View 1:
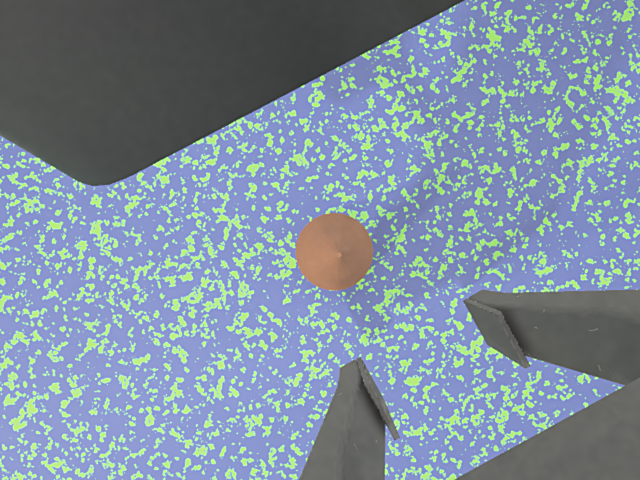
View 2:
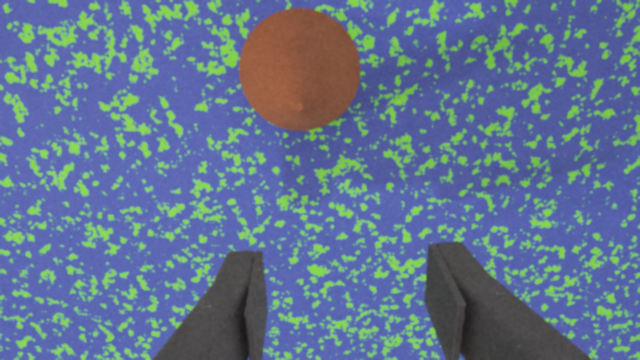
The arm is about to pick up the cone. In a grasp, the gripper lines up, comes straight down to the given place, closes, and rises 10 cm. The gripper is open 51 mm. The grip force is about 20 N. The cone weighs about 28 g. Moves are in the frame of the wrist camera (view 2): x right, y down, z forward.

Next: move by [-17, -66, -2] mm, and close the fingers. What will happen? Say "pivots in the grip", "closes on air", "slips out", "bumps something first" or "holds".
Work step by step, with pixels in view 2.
Open fingertips: [209, 69] and [372, 63]
Their height above the table: 32 mm
Way in: clear.
The fingers overlap it by 21 mm from their tips.
Width at the pads: 19 mm
Once gripped, the pads press on it about 25° from head-on.
Weight: about 28 g
Center of mass: [300, 79], 2 mm horizontally from the middle of where it's gripped
The pads can hold that.
Answer: holds
